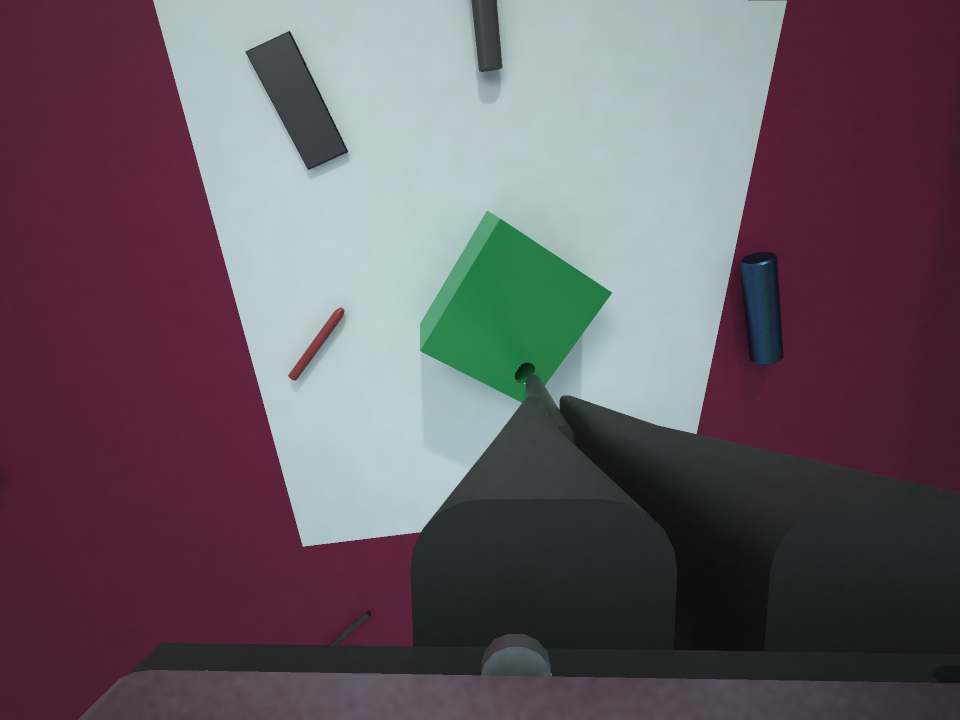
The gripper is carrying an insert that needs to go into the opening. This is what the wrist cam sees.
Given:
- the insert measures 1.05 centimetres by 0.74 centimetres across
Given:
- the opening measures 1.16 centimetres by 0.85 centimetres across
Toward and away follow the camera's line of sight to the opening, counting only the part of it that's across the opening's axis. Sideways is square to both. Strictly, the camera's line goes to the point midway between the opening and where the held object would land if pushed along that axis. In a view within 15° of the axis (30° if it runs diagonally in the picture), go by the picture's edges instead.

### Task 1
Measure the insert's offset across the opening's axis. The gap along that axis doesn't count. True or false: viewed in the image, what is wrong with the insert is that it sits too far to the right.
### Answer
True
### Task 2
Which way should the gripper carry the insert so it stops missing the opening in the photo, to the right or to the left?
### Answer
It should carry it to the left.
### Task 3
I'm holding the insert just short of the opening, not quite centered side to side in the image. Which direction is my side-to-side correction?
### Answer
Leftward.
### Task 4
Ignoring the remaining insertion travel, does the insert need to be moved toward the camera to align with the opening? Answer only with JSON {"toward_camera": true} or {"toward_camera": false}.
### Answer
{"toward_camera": true}
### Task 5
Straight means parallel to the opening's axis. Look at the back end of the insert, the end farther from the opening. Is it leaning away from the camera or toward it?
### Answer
Toward it
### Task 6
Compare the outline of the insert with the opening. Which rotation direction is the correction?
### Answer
Clockwise
